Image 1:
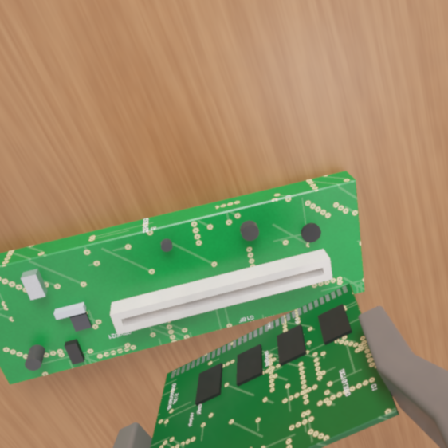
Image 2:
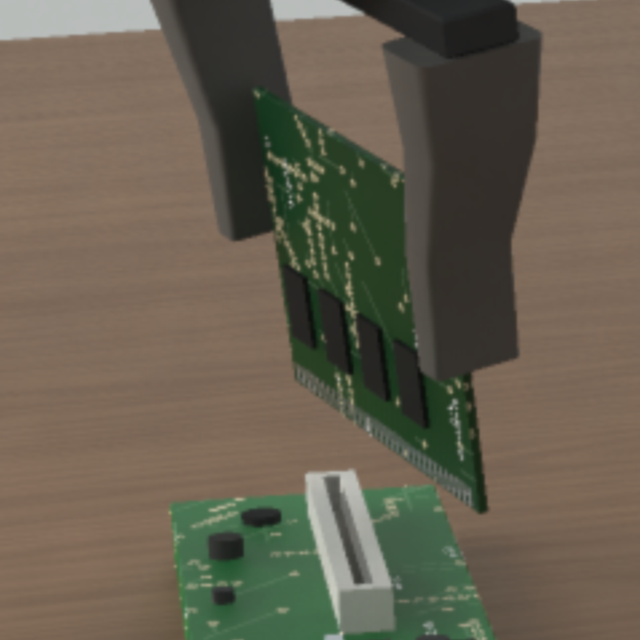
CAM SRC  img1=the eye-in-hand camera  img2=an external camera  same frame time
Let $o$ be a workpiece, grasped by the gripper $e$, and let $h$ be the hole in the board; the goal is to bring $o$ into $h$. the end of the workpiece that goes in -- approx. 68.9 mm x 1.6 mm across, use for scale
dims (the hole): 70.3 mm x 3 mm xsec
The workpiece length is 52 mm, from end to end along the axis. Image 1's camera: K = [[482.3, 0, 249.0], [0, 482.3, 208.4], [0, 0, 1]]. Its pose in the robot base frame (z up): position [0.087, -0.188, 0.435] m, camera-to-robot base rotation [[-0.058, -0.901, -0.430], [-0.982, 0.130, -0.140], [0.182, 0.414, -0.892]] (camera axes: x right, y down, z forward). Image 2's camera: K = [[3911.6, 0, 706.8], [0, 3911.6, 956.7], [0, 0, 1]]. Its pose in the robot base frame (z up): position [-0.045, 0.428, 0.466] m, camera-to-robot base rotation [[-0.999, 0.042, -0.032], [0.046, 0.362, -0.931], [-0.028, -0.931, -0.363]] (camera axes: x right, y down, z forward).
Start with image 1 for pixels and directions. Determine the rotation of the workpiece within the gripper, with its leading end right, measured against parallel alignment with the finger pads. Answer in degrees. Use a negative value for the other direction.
0

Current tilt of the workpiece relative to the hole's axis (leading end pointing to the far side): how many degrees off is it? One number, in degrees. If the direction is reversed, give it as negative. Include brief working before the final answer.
Leading end at [255, 331]
30 mm back along its center line: [256, 399]
If it were straight, that would be at [276, 402]
The difference has a component of 6.9 px to the near side
At about 2.66 px/mm, that's 6.9 / 2.66 = 2.6 mm
Its rear end leans asin(2.6 / 30) = 5° that way, so its leading end points to the far side
Answer: 5

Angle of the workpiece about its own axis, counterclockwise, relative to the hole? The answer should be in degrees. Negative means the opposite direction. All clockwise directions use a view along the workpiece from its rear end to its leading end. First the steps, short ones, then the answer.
Across its leading end, its midline runs from [171, 373] to [346, 286]
Matched to the hole, that would run from [157, 346] to [356, 316]
So it's rolled about 20° counterclockwise
Answer: 20

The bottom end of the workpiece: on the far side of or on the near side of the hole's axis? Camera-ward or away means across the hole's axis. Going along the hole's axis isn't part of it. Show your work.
Image 1: leading end at [255, 331], hole at [224, 296]
Image 2: leading end at [388, 444], hole at [346, 527]
Let g be the gap along the axis, d the offset away from image 1's camera, and s the offset to the right in image 1
s ≈ 6.9 mm
In image 1 it looks 13.4 mm out along the axis: 0.58 g + 0.81 d - 0.03 s = 13.4
In image 2 it looks 13.2 mm out along the axis: 0.97 g + 0.02 d + 0.25 s = 13.2
Solving: g = 11.7 mm, d = 8.5 mm
Answer: Far side

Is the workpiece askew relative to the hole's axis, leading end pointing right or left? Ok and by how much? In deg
10 deg right

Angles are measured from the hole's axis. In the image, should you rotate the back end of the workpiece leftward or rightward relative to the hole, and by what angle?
Rightward, 10°

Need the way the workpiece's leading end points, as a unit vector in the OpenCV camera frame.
[0.00, -0.37, 0.93]

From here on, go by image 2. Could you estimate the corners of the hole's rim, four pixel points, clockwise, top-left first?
[322, 476], [339, 475], [373, 583], [354, 584]

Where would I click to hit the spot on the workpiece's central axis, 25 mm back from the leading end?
[369, 302]

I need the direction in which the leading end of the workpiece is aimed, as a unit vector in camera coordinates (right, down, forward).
[0.08, 0.85, 0.52]

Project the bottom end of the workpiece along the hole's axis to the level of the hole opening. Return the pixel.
[392, 513]

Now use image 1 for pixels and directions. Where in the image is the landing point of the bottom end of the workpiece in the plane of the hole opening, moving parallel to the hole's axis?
[249, 310]

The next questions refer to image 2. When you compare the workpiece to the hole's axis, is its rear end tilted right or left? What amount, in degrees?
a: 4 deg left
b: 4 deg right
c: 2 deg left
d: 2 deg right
a
